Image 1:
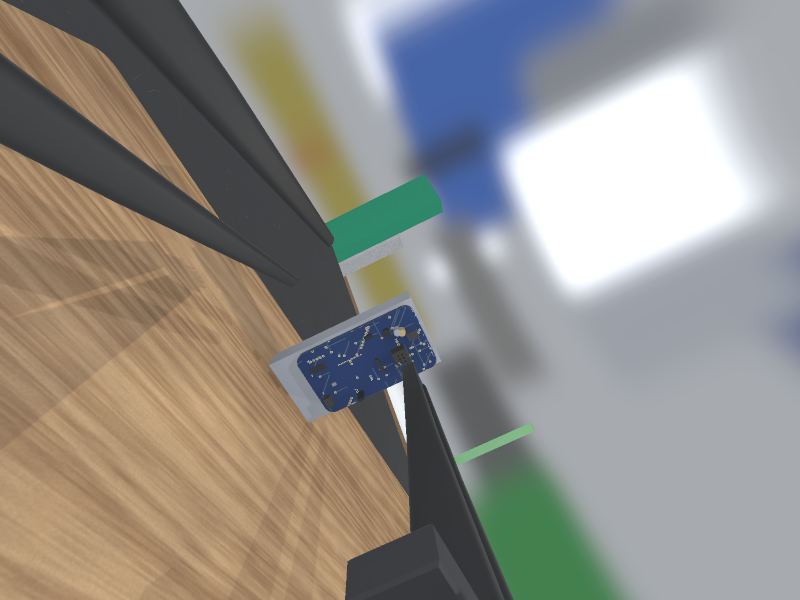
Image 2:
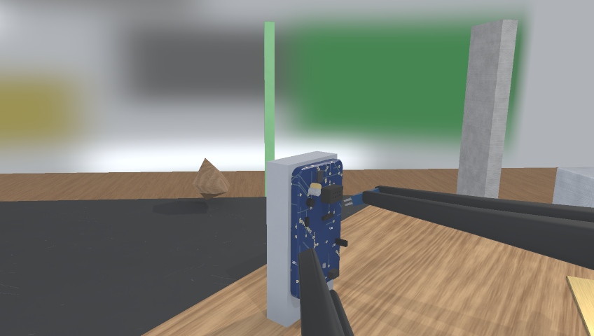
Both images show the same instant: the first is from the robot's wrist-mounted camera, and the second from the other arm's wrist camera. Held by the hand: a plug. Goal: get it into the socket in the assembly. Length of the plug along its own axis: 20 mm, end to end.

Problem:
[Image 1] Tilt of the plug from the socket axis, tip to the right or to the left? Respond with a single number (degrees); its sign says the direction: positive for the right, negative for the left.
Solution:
-23

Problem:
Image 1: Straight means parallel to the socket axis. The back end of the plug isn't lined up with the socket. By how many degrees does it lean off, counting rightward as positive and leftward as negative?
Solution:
+23°

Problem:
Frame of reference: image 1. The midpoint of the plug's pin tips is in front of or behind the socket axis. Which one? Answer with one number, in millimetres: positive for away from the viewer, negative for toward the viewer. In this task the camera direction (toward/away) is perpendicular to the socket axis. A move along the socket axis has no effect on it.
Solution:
0.9

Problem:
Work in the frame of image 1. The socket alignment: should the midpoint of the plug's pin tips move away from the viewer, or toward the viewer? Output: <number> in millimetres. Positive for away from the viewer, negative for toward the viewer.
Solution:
-0.9

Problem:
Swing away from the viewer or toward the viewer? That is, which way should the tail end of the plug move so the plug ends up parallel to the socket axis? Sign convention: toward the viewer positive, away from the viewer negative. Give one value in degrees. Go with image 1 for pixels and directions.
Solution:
-3
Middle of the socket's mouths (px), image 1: (402, 360)
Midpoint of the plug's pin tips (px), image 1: (399, 368)
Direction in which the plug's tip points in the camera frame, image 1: [-0.45, -0.15, 0.88]
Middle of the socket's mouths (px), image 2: (336, 194)
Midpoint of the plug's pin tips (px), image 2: (347, 201)
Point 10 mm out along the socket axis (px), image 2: (350, 197)
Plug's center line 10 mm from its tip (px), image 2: (361, 198)
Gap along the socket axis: 8.1 mm
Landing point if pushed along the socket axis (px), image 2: (336, 199)
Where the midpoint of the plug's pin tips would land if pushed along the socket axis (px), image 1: (398, 362)

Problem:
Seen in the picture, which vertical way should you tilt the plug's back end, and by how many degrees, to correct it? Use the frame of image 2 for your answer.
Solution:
Down, 23°
